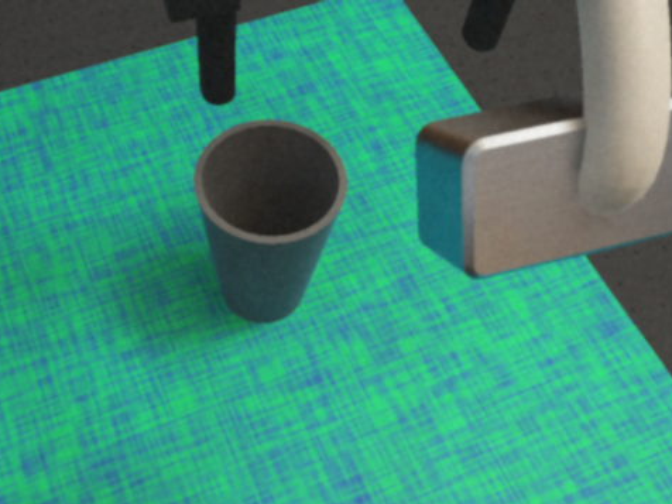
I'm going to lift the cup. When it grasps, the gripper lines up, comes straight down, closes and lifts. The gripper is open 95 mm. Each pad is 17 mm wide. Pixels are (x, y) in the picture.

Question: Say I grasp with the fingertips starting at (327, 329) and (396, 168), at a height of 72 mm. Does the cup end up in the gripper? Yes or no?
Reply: No
